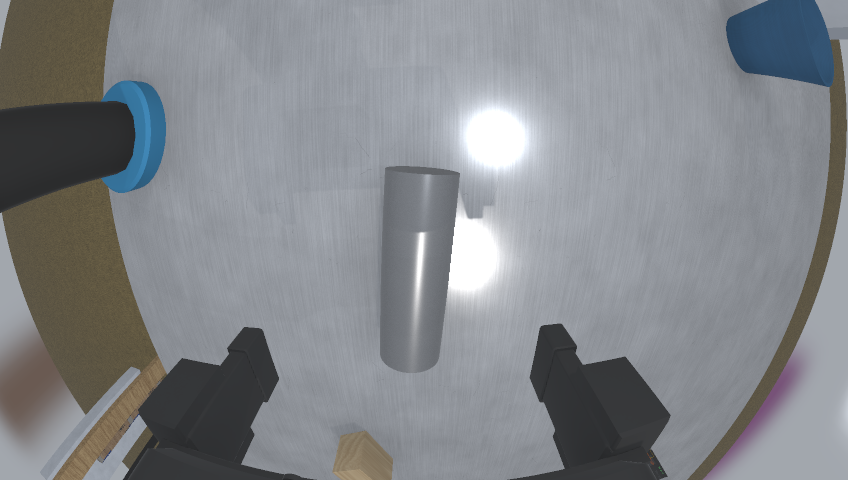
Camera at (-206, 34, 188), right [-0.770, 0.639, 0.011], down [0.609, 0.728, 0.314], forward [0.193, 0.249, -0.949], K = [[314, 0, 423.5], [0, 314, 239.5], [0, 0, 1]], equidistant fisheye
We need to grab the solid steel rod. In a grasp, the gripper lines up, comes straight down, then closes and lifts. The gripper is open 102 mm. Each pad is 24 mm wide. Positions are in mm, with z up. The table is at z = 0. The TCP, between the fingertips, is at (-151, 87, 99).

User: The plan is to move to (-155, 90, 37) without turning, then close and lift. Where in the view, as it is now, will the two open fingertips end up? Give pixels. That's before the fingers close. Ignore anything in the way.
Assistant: (323, 286) and (507, 282)

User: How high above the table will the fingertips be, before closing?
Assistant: 37 mm

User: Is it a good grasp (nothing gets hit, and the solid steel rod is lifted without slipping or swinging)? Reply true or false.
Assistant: false
